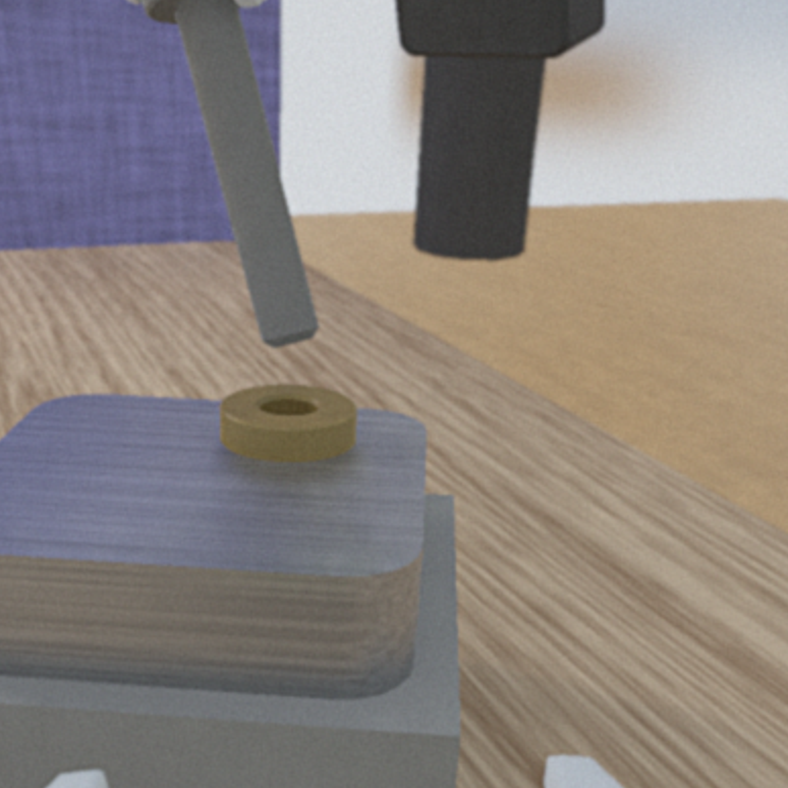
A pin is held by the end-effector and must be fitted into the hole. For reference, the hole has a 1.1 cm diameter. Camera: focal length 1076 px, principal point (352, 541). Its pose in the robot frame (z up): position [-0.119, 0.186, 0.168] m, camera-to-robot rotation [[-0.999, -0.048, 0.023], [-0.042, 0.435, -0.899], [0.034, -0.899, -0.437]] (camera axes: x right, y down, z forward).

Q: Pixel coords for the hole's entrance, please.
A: (288, 404)

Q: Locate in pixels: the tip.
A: (293, 343)

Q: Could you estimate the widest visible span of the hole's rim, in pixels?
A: 59 px

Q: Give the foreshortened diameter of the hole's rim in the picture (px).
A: 19 px

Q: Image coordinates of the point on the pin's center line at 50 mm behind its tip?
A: (219, 60)

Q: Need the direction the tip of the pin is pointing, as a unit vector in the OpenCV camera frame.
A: [0.25, 0.95, 0.19]

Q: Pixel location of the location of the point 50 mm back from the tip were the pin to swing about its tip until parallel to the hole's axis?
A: (296, 42)

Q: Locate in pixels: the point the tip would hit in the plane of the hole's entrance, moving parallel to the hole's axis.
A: (292, 403)

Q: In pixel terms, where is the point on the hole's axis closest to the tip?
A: (289, 344)

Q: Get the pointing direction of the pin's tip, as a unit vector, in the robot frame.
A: [-0.29, 0.24, -0.93]

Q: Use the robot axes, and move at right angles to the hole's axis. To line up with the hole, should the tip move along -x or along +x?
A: +x

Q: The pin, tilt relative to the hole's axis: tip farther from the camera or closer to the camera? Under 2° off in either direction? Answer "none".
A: closer

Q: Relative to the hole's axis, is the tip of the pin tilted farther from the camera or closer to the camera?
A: closer

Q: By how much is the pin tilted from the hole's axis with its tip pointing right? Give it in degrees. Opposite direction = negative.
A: 15

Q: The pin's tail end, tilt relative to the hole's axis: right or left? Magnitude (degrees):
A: left, 15°

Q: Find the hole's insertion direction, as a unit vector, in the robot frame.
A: [0.00, 0.00, -1.00]

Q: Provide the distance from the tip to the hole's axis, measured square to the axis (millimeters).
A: 1.0 mm
